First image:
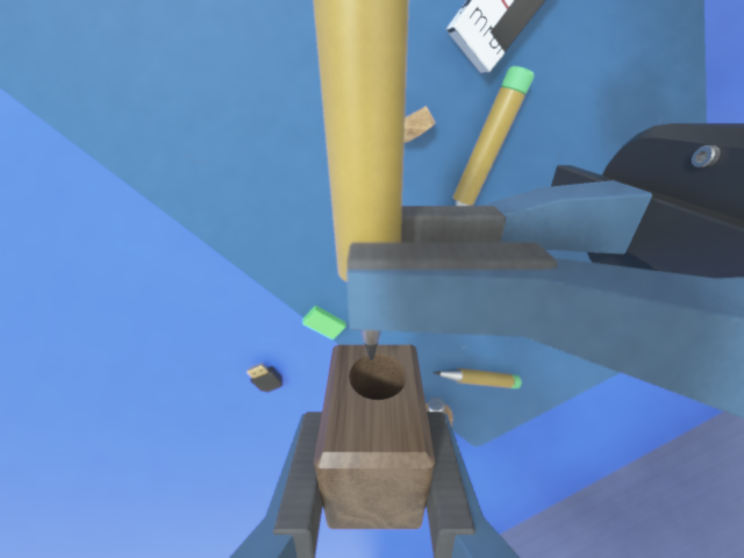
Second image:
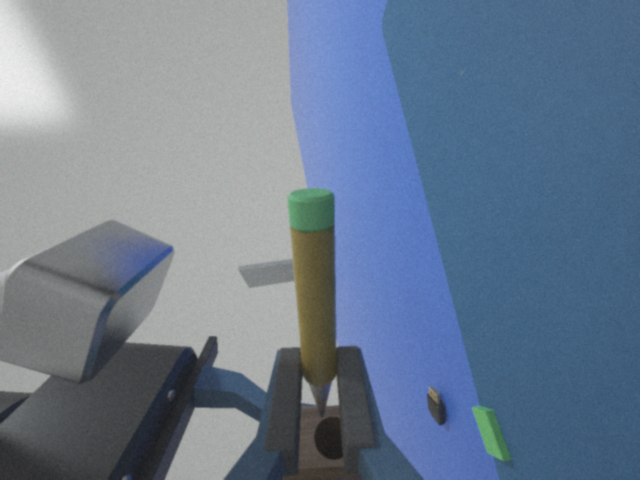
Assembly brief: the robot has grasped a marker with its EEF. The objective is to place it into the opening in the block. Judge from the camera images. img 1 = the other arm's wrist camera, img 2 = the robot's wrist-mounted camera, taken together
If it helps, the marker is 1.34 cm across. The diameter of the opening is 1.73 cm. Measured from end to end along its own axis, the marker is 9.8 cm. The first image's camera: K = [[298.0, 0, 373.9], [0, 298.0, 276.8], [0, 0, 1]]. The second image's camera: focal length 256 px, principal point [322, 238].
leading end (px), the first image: [371, 358]
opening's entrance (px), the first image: [377, 375]
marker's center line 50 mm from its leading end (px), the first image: [365, 161]
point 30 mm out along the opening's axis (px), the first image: [378, 293]
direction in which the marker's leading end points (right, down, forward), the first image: [0.02, 0.85, 0.53]
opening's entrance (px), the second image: [333, 436]
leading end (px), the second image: [322, 416]
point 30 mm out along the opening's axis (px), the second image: [332, 391]
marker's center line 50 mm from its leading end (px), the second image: [317, 326]
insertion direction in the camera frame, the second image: [0.03, 0.91, 0.41]
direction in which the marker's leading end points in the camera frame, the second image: [0.03, 0.92, 0.40]
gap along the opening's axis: 12 mm
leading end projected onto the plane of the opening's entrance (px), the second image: [322, 432]
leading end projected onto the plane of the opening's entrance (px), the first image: [371, 388]
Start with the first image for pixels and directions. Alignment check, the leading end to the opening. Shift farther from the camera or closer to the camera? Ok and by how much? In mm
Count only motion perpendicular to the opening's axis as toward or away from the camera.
farther, 5 mm
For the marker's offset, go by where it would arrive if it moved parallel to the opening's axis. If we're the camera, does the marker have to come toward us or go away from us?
away from us
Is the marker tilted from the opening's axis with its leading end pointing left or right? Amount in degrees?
right, 1 degree
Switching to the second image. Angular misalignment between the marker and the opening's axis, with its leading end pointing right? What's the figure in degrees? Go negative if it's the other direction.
0
